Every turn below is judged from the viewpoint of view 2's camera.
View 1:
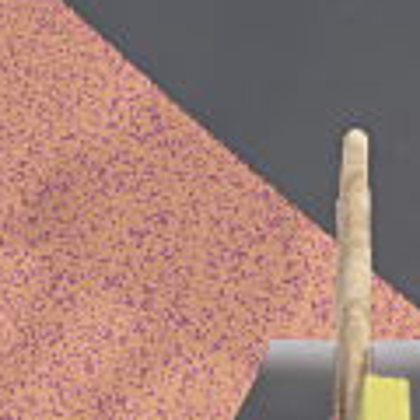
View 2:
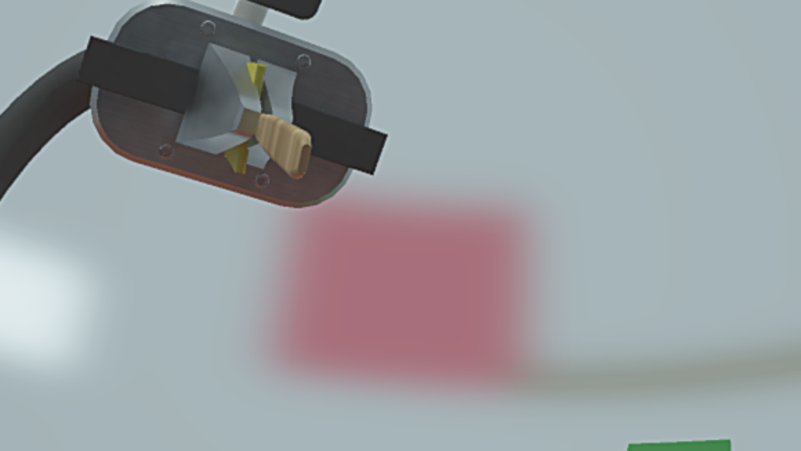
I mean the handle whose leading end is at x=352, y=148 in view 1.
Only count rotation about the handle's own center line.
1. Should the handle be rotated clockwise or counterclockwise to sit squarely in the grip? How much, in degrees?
8° clockwise

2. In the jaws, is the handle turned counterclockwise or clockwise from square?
Counterclockwise
